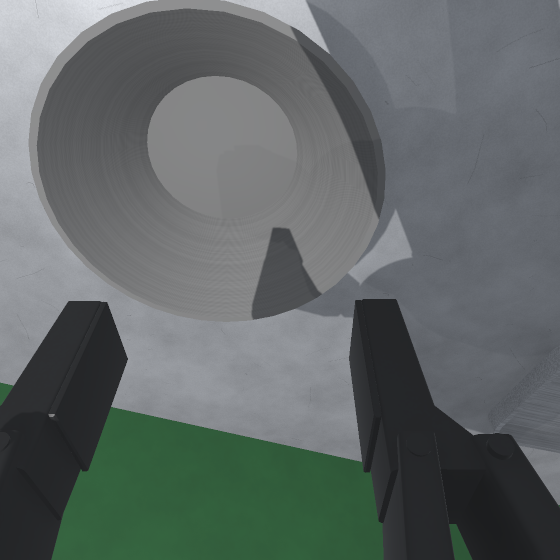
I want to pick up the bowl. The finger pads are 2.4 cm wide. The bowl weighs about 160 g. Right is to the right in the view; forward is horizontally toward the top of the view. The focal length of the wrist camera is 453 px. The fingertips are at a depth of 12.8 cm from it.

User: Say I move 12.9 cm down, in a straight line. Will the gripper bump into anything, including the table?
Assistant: Yes.
